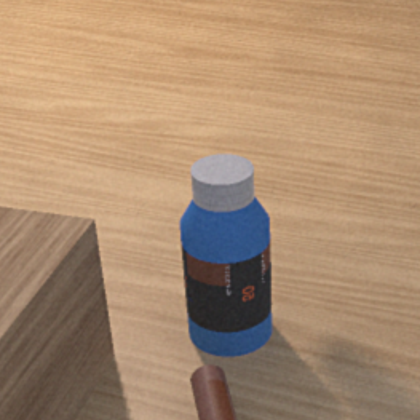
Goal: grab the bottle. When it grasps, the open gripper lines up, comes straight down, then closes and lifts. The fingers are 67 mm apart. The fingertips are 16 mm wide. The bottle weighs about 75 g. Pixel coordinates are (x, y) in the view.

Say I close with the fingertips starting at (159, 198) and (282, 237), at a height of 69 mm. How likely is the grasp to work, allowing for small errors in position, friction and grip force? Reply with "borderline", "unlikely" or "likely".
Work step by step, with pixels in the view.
Way in: clear.
The fingers overlap it by 23 mm from their tips.
Width at the pads: 35 mm
Once gripped, the pads press on it about 30° from head-on.
Weight: about 75 g
Center of mass: (227, 263), 5 mm horizontally from the middle of where it's gripped
The pads can hold that.
Answer: likely
